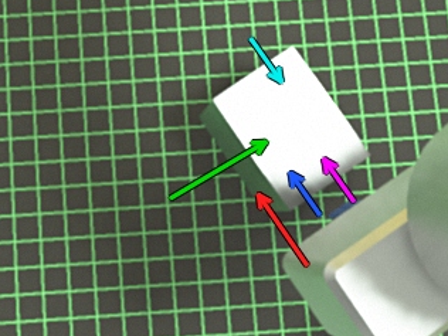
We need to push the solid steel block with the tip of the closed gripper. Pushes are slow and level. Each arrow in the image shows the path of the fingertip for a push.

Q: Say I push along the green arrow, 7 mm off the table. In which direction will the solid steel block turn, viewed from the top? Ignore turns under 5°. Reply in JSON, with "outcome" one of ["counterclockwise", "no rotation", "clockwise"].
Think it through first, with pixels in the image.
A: The push goes from [171, 197] to [265, 142].
In the image, it goes mostly right.
The center of mass is at [277, 134]. Projected to the push's height, it's at [267, 139].
The push's line passes through the center of mass.
Pushing right, through the center of mass, slides it with almost no turn.
Answer: {"outcome": "no rotation"}
